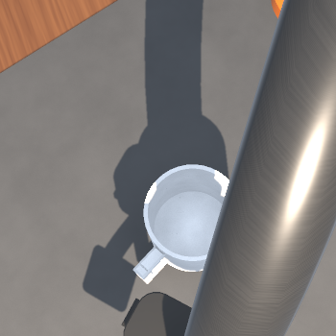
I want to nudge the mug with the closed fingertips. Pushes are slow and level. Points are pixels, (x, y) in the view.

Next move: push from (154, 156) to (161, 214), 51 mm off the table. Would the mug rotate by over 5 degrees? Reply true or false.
true

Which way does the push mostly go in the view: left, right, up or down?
down
